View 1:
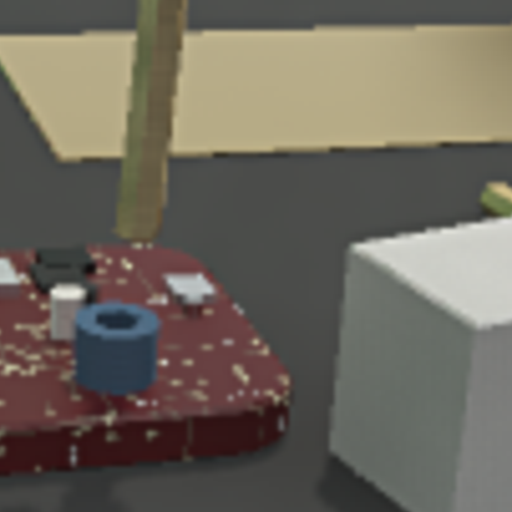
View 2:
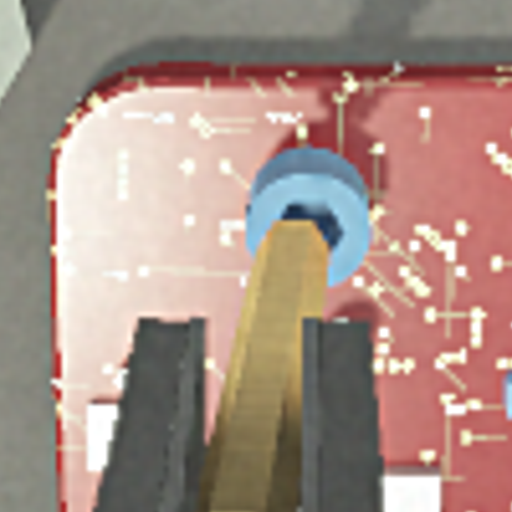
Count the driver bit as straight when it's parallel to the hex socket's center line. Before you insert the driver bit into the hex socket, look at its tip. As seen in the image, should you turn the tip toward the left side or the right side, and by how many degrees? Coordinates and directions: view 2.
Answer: The left side, 3 degrees
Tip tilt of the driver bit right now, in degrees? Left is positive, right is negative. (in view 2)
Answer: -3°
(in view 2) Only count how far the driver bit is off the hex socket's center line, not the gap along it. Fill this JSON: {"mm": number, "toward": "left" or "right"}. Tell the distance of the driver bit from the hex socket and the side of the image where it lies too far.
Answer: {"mm": 1.3, "toward": "left"}
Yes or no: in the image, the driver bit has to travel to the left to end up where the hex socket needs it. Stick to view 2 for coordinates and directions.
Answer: No
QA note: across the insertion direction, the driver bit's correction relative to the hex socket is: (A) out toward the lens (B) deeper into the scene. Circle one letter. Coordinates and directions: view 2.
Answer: B
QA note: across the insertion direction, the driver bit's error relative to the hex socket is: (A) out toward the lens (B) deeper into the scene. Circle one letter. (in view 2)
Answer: A
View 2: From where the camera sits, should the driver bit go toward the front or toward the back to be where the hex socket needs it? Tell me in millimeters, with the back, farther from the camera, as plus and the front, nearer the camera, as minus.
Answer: +3.3 mm
